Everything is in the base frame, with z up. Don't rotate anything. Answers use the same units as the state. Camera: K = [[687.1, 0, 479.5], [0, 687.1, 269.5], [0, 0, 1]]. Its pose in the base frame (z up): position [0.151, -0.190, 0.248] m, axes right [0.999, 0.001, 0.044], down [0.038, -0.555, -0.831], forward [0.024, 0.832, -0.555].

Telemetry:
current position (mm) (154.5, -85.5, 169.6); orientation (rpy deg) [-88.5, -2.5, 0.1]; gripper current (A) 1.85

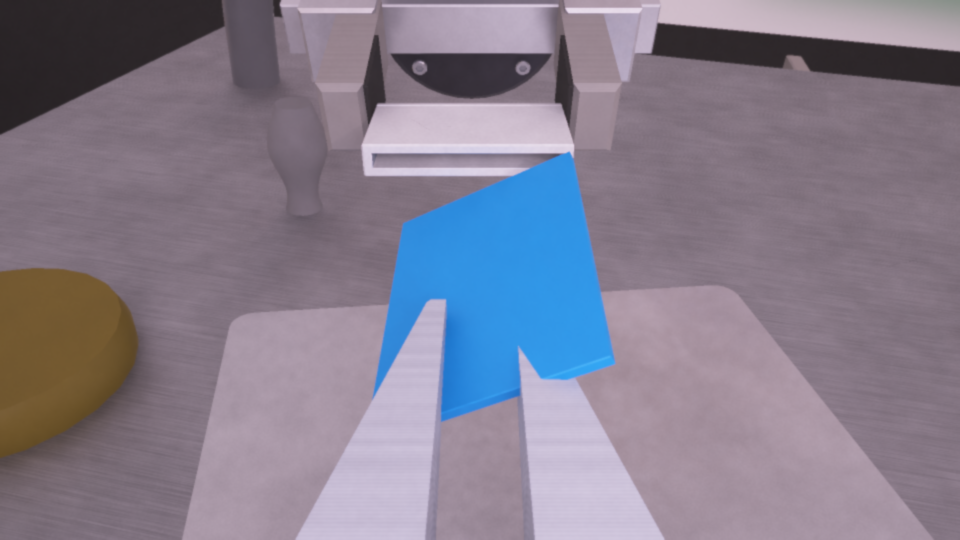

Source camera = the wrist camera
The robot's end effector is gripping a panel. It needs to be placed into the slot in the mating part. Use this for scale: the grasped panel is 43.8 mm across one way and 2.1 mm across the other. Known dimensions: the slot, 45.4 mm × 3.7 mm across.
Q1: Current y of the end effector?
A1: -85.5 mm
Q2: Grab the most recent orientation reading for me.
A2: [-88.5, -2.5, 0.1]
